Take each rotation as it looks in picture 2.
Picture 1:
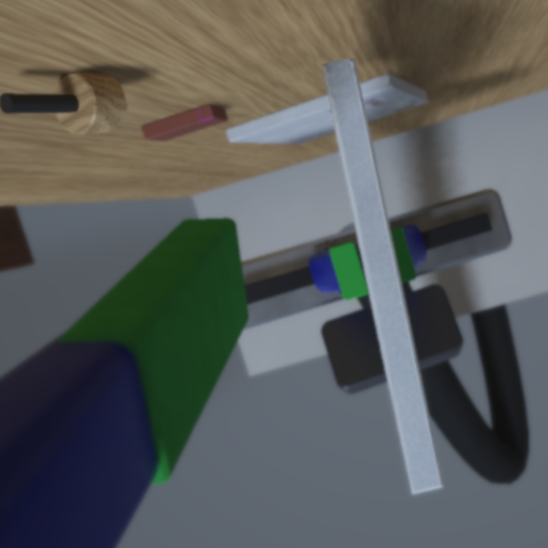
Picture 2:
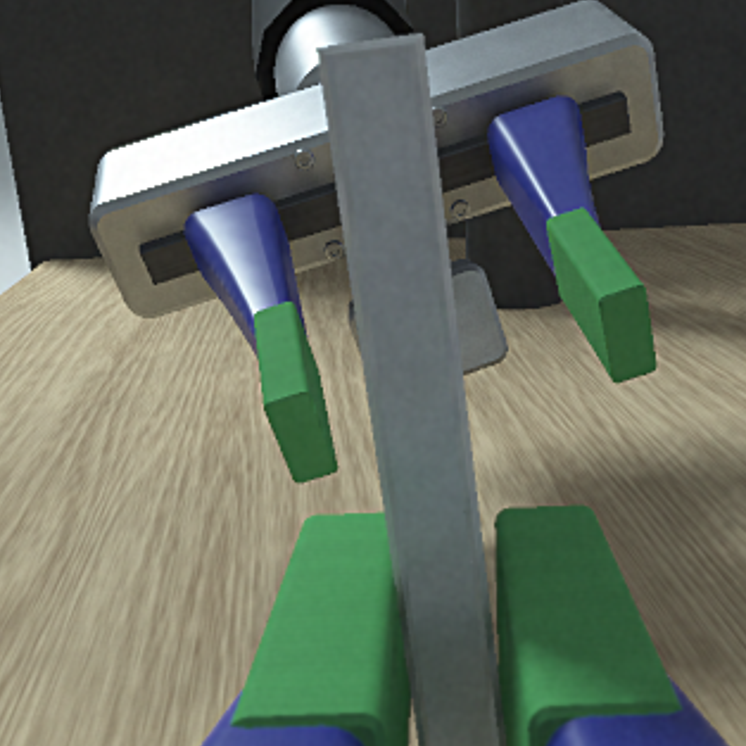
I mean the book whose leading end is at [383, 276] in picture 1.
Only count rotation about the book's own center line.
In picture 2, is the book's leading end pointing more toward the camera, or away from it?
Away

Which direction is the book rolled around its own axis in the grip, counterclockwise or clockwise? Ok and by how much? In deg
Counterclockwise, 5°

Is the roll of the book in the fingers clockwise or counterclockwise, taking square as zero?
Counterclockwise

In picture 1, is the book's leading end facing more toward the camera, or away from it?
Toward
